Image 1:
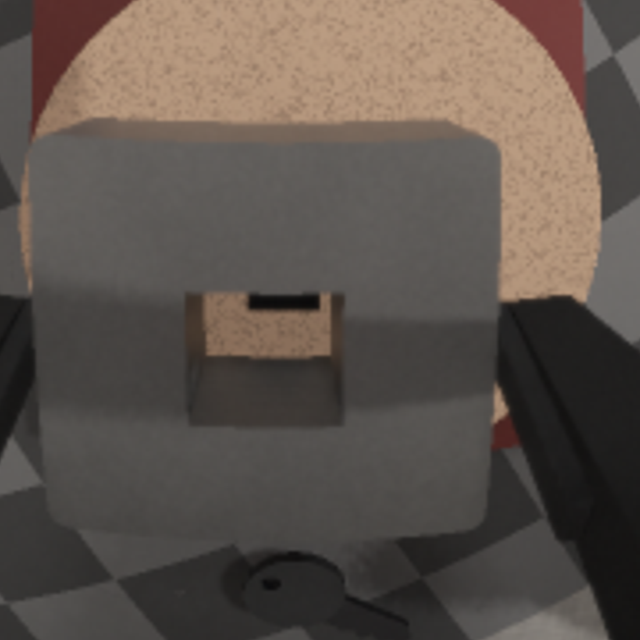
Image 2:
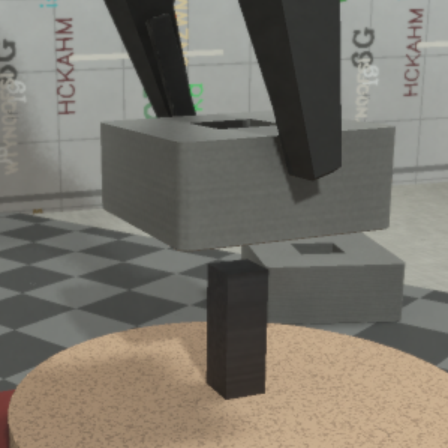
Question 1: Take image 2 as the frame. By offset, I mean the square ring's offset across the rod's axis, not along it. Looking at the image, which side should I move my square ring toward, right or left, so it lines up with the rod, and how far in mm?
Right, 0.8 mm
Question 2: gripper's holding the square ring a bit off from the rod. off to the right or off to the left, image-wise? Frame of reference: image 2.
to the left
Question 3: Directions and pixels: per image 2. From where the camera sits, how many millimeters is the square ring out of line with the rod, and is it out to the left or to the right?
0.8 mm, to the left
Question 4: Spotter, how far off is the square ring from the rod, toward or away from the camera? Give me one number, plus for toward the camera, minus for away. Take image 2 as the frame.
-1.6 mm
